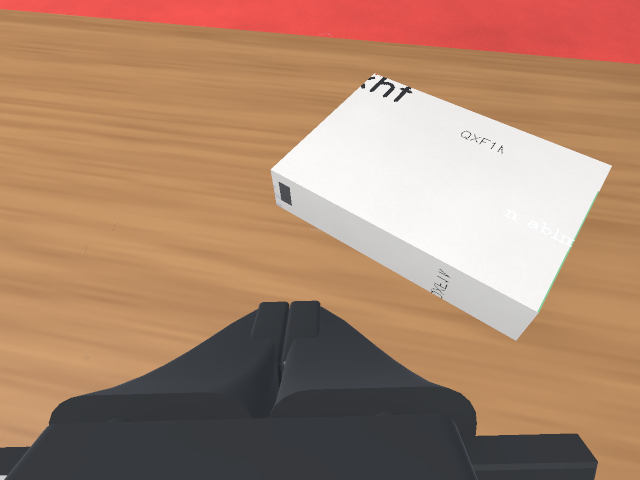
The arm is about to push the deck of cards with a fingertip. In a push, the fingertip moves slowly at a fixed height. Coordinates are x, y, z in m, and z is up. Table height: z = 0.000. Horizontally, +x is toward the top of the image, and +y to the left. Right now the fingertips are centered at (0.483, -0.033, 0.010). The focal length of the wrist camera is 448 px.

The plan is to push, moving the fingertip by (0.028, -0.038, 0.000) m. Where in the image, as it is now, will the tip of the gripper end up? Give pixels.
(423, 229)

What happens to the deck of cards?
It slides, and turns counterclockwise by about 15° (seen from above).
